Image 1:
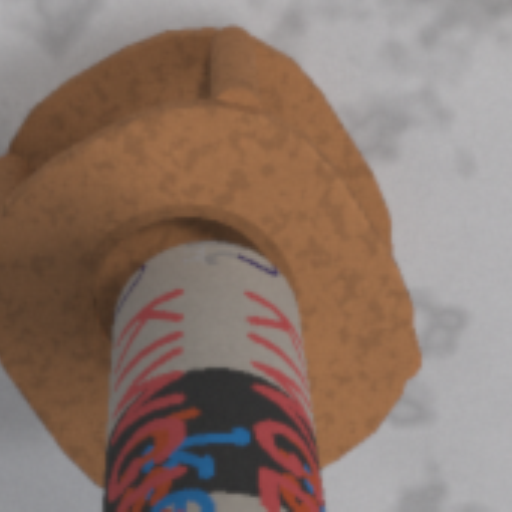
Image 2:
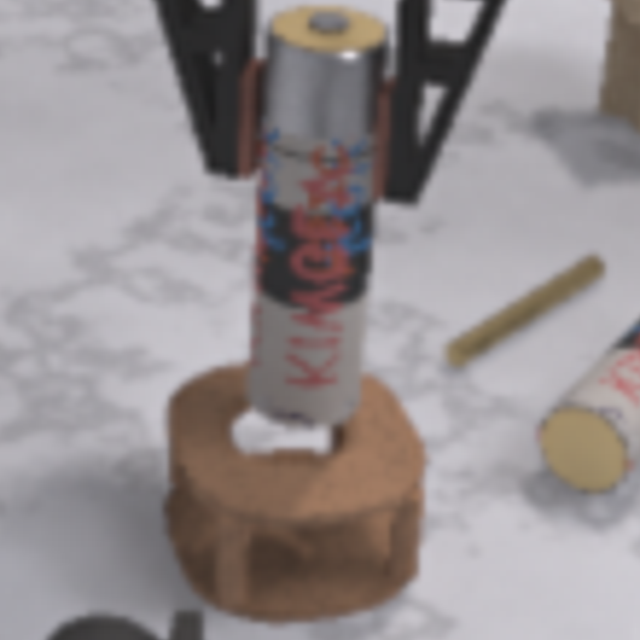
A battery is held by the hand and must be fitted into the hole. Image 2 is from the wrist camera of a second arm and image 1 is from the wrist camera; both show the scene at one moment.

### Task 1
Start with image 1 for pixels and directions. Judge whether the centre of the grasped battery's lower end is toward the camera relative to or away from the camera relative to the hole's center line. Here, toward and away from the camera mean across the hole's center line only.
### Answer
Toward
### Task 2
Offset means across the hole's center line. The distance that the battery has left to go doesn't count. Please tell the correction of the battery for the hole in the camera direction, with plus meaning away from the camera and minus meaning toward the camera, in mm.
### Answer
+1.0 mm
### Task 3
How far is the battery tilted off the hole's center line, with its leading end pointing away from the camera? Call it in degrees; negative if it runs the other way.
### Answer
0
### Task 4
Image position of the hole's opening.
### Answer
(186, 306)
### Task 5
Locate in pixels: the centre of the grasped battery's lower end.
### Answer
(206, 323)
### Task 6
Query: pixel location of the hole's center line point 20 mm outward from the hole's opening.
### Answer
(186, 422)
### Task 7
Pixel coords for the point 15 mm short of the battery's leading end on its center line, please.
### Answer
(209, 412)
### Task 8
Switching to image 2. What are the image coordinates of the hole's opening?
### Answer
(288, 424)
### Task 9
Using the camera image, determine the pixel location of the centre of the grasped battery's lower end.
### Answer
(303, 398)
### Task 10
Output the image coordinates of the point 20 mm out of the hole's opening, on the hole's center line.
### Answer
(294, 320)
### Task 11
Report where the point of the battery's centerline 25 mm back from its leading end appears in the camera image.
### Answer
(312, 265)
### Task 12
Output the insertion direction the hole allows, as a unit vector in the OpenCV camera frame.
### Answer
[-0.09, 0.87, 0.48]
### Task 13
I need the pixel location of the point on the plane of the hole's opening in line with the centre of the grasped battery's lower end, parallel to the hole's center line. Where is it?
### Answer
(302, 423)
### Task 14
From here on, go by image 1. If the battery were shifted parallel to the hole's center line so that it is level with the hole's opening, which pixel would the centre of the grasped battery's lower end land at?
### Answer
(205, 297)
